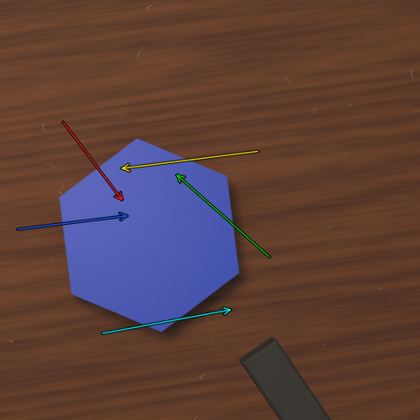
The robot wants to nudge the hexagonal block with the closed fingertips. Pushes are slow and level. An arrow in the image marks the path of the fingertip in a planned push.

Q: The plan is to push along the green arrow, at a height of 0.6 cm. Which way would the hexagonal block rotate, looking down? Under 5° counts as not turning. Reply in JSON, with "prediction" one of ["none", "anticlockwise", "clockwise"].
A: {"prediction": "anticlockwise"}
